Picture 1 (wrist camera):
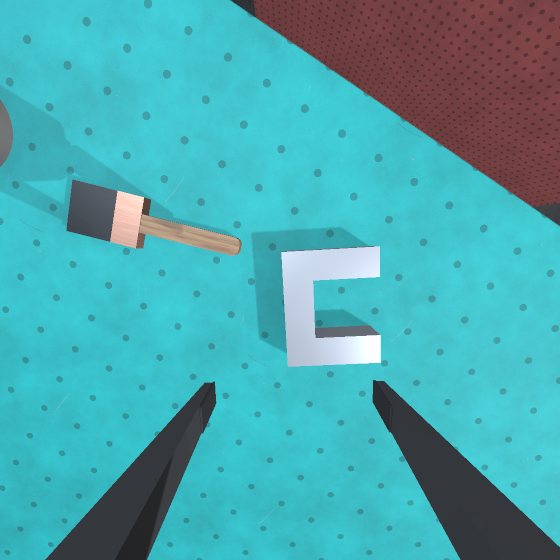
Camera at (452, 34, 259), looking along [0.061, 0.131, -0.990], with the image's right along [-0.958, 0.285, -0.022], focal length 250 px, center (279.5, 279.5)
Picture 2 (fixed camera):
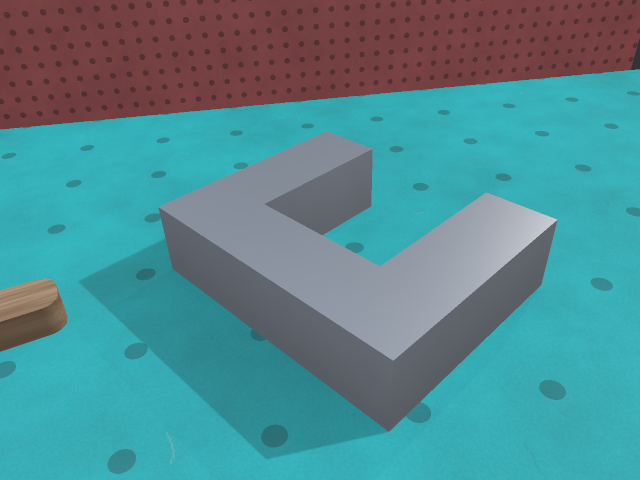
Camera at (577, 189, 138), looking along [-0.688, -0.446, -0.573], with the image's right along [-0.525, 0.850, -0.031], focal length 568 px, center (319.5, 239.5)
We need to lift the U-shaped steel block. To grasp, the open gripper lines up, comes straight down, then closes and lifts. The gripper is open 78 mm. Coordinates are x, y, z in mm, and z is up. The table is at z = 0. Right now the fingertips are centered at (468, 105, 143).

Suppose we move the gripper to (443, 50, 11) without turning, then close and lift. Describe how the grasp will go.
A finger hits the U-shaped steel block on the way in.

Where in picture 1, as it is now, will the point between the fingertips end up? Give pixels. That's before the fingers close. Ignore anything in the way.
(298, 257)

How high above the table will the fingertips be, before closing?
11 mm
